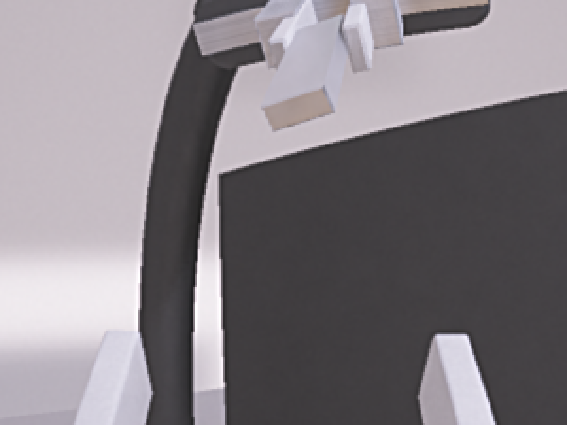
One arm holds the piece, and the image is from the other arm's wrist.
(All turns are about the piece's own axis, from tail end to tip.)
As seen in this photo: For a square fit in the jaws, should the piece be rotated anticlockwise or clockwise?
clockwise
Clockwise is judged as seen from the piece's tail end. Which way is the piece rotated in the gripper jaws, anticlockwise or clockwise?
clockwise
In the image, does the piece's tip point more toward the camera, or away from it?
toward
